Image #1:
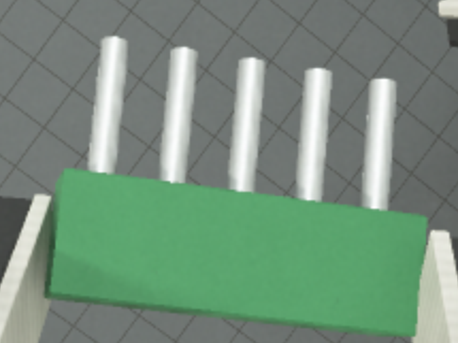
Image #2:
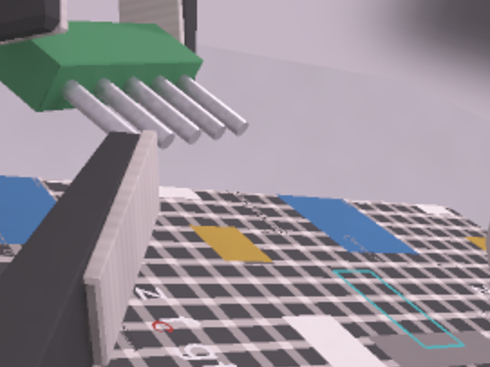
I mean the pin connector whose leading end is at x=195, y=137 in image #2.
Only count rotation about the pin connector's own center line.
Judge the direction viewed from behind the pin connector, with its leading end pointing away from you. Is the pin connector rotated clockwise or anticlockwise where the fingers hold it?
clockwise

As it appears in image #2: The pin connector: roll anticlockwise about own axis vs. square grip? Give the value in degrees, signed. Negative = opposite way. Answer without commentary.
14.6

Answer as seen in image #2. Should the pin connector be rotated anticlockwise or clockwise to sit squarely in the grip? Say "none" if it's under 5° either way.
clockwise
